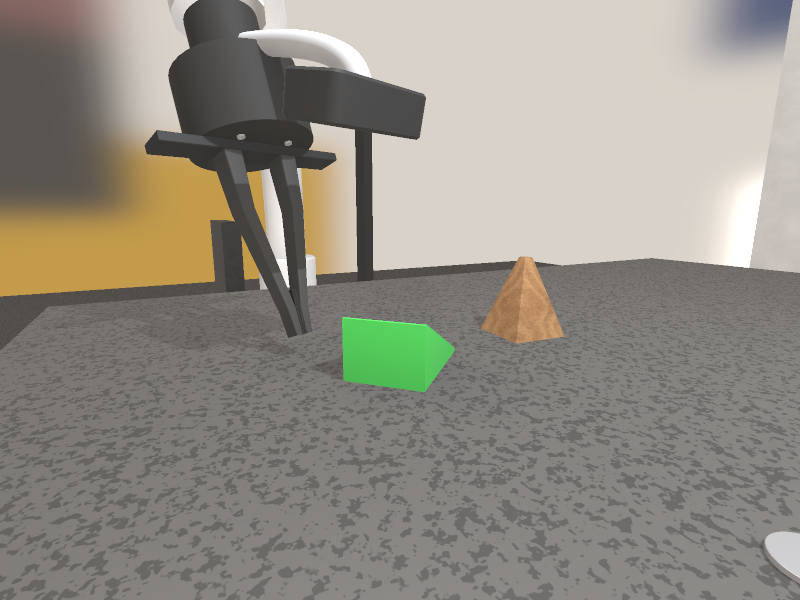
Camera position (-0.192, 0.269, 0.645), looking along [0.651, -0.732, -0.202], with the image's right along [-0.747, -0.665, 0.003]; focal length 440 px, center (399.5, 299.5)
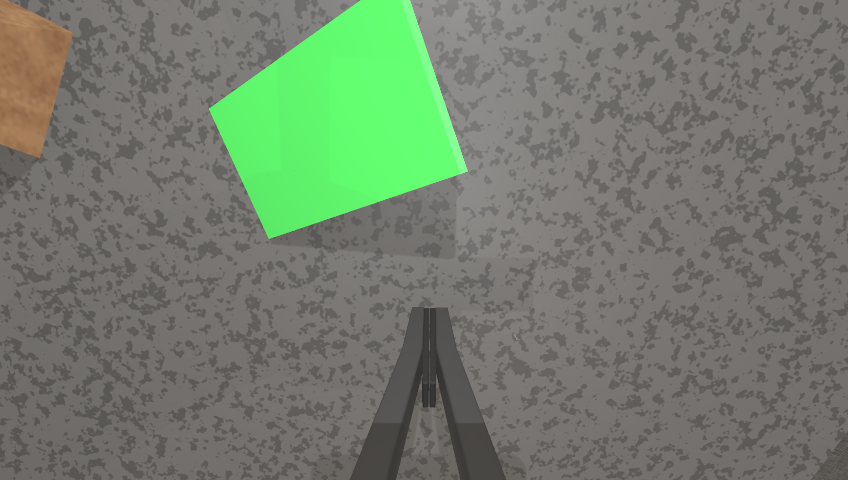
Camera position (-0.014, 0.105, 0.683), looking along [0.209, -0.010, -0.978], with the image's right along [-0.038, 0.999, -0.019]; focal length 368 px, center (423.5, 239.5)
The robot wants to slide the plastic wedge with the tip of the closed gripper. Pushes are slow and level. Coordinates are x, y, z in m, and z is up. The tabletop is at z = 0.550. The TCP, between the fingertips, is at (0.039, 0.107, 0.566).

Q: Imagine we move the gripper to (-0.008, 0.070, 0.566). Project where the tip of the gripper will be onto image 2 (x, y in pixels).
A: (316, 175)

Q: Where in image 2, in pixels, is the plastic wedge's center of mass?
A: (357, 125)

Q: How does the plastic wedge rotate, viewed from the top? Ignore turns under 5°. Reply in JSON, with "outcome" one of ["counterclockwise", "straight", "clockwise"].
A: {"outcome": "clockwise"}
